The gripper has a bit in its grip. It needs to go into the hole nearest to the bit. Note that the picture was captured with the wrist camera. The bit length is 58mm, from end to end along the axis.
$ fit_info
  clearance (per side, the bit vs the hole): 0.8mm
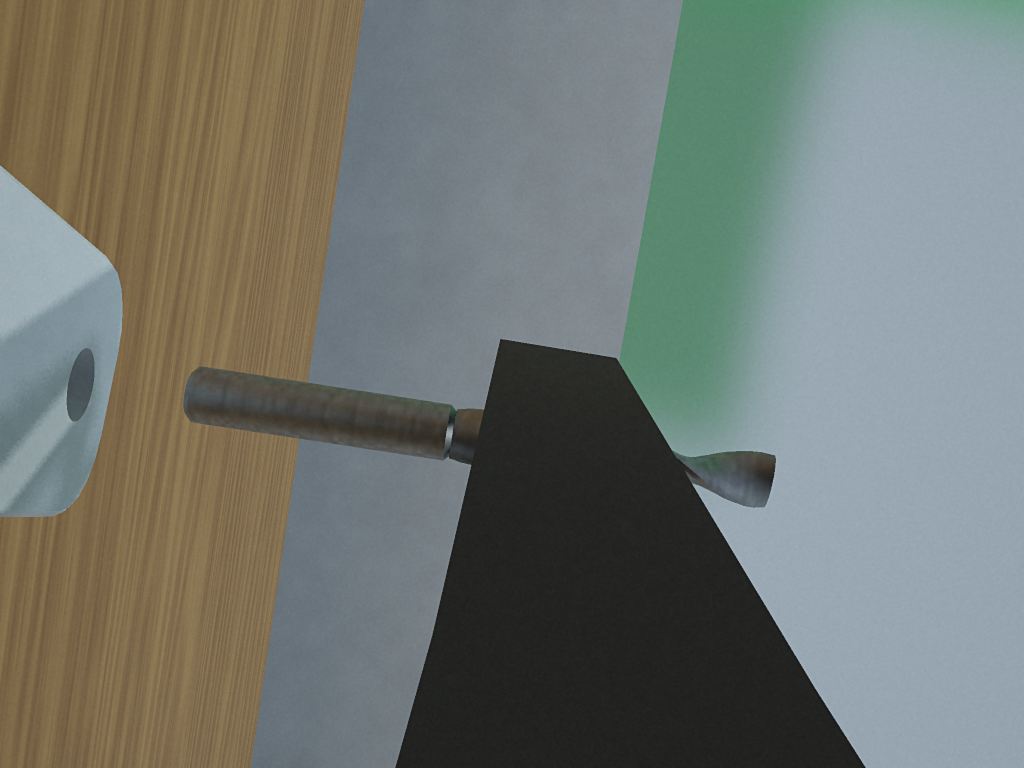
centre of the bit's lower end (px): (191, 393)
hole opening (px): (81, 384)
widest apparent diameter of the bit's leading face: 45 px
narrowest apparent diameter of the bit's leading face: 13 px
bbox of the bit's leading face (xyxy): [183, 371, 198, 415]
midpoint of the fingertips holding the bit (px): (541, 418)
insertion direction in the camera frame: [-0.98, -0.16, -0.08]
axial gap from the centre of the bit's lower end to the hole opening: 10 mm
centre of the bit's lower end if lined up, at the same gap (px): (186, 401)
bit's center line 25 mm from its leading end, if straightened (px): (444, 432)
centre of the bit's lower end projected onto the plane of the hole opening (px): (86, 377)

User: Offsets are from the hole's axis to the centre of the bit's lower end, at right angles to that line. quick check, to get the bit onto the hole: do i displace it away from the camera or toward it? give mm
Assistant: toward the camera, 1 mm

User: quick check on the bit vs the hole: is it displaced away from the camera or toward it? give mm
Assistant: away from the camera, 1 mm

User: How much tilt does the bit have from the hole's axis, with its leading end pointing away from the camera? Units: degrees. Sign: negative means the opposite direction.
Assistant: +3
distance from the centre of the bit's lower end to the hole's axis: 2 mm
